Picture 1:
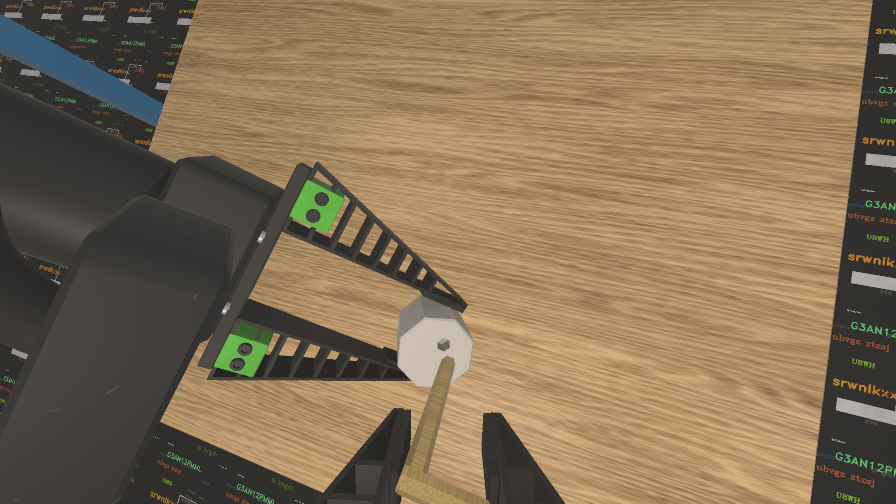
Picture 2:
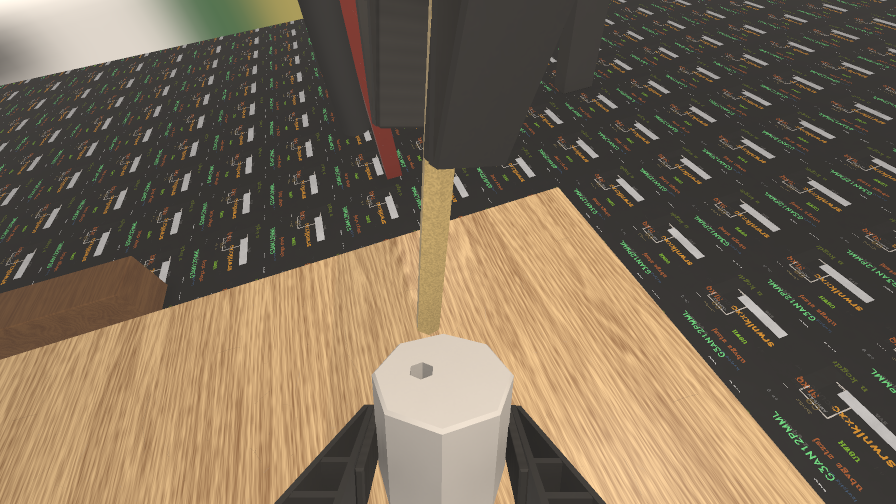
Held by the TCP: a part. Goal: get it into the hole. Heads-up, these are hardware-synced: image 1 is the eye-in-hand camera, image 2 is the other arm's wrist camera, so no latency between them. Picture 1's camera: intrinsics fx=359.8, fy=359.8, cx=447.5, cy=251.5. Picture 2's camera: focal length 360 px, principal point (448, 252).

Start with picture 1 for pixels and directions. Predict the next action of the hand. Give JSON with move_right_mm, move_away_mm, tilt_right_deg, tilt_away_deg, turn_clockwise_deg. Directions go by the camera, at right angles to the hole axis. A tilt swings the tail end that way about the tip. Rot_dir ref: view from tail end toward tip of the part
{"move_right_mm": 0.3, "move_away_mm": -2.1, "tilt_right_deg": 14, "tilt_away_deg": 9, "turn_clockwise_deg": 9}
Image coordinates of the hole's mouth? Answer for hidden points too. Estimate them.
(443, 344)
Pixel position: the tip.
(448, 362)
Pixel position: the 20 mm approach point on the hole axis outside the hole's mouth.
(450, 365)
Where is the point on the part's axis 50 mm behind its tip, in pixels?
(427, 429)
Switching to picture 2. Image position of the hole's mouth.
(421, 370)
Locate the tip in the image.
(427, 326)
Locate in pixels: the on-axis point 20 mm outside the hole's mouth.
(420, 306)
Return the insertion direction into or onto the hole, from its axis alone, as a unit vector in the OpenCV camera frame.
[-0.01, 0.93, 0.36]
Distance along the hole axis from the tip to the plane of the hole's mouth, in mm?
13.4 mm
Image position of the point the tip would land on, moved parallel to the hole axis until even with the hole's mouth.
(427, 367)
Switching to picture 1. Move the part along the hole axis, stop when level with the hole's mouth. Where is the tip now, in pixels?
(444, 348)
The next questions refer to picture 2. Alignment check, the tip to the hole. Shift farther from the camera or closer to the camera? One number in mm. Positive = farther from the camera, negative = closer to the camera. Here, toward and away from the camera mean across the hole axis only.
-1.1
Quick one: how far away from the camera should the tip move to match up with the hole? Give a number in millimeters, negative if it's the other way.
-1.1
